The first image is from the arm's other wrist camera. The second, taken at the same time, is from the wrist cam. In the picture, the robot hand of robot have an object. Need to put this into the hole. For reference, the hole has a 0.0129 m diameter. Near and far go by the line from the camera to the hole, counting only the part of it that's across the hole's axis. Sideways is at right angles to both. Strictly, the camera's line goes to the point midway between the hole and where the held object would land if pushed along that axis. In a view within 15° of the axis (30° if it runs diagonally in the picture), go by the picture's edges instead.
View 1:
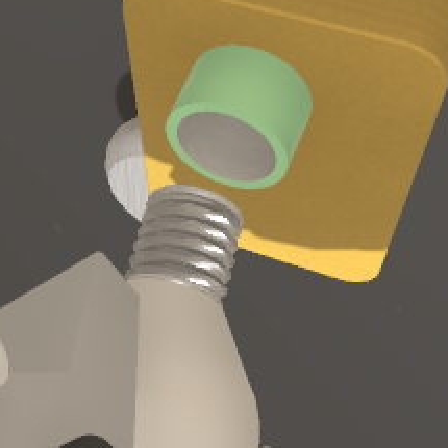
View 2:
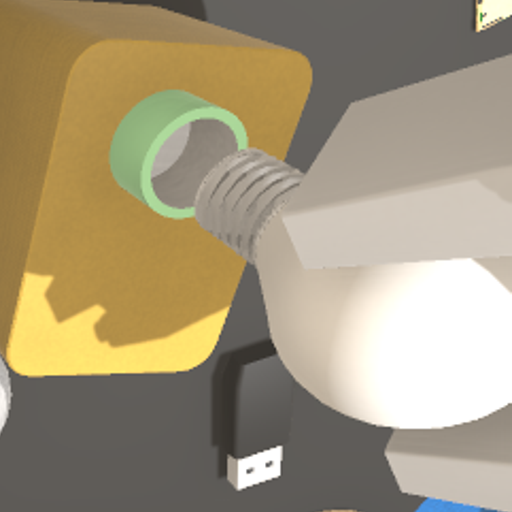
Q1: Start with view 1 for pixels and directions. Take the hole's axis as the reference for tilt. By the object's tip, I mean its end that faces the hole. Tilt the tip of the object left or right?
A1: Right

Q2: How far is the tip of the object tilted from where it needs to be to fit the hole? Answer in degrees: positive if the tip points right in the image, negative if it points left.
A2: -9°

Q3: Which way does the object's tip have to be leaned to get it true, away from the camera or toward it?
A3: Away

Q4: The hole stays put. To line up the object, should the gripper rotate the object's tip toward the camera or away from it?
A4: Rotate the tip 3° away from the camera.

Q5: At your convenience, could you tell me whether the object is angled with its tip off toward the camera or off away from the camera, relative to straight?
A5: Toward
